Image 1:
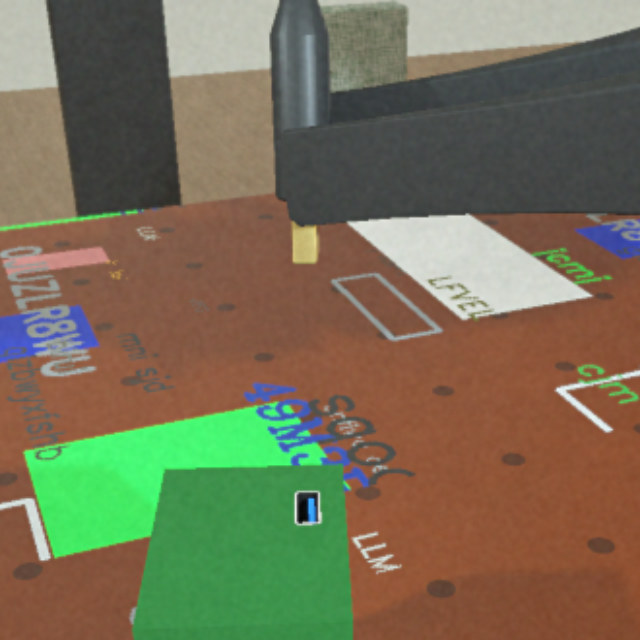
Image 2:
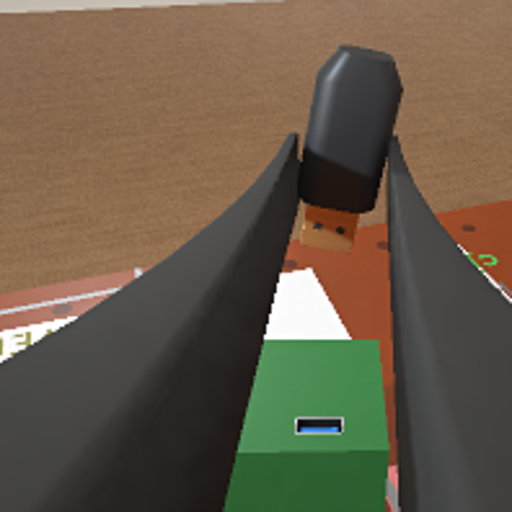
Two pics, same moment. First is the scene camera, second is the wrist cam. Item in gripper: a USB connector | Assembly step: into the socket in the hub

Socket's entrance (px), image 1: (307, 507)
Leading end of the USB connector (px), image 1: (306, 257)
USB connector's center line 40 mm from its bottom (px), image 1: (300, 40)
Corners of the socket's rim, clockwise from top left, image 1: (297, 493), (317, 492), (318, 522), (297, 523)
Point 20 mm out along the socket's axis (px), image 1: (305, 431)
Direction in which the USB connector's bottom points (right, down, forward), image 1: [0.01, 0.92, 0.38]
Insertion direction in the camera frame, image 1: [0.00, 0.85, 0.53]
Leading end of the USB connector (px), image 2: (325, 243)
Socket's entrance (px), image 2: (319, 425)
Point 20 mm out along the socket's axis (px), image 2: (319, 368)
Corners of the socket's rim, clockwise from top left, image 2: (297, 418), (341, 417), (342, 431), (296, 432)
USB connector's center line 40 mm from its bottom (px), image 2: (359, 84)
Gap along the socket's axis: 59.1 mm
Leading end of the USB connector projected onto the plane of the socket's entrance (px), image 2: (323, 429)
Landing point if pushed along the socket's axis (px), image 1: (313, 504)
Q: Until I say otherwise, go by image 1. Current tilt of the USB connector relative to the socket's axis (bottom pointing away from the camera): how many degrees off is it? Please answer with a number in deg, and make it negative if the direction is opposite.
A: -10
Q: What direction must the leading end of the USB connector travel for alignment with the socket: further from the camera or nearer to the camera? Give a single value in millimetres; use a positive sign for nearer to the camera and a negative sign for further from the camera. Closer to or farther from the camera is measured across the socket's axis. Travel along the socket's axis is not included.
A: +1.0
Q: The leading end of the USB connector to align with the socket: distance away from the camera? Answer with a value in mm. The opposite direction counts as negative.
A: -1.0
